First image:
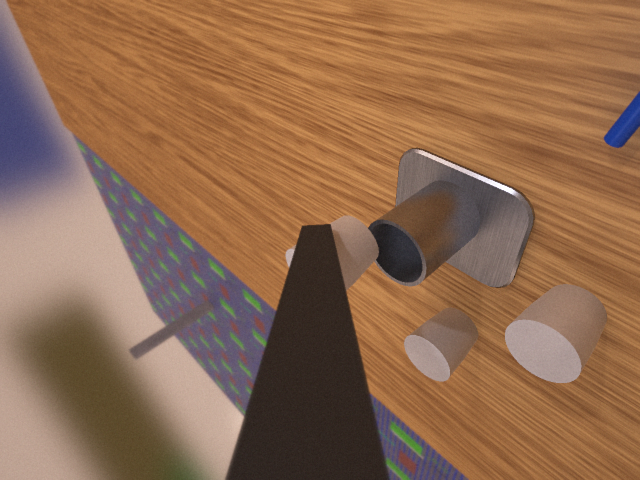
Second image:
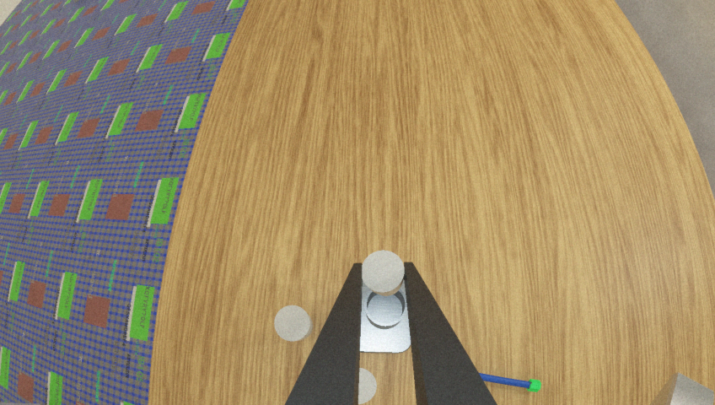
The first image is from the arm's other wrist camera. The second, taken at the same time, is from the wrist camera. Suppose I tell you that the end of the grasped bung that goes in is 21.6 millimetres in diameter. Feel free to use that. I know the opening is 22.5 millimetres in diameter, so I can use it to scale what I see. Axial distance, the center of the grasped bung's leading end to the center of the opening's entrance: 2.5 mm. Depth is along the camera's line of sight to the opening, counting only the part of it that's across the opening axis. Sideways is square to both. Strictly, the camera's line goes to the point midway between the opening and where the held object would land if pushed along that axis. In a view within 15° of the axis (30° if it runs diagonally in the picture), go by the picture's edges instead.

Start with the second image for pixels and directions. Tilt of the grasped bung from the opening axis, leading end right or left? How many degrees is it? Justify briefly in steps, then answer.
Leading end at x=386, y=280
20 mm back along its center line: x=383, y=272
If it were straight, that would be at x=387, y=272
The difference has a component of 4.2 px left
At about 1.87 px/mm, that's 4.2 / 1.87 = 2.2 mm
Its back end leans asin(2.2 / 20) = 6° that way, so its leading end points right
Answer: Right, 6°

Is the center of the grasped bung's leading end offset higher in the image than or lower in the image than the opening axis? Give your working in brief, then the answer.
Leading end at x=386, y=280, opening at x=385, y=304
Gap along the axis ≈ 2.5 mm
Pushed straight in, it lands at x=386, y=281
Its miss has a component of 23.3 px toward the top of the picture
Scale that way ≈ 1.66 px/mm
Offset = 23.3 / 1.66 = 14.0 mm
Answer: Higher

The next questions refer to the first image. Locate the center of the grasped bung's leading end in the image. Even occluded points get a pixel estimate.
x=358, y=238

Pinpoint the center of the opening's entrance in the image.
x=394, y=253

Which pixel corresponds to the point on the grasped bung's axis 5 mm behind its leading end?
x=348, y=246

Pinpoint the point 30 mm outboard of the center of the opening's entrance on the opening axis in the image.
x=329, y=303

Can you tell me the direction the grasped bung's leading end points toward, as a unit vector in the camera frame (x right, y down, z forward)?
[0.72, -0.55, 0.41]

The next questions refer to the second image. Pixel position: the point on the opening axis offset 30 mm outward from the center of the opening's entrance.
x=387, y=296

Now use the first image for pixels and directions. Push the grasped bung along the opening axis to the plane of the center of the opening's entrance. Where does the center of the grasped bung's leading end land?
x=363, y=234
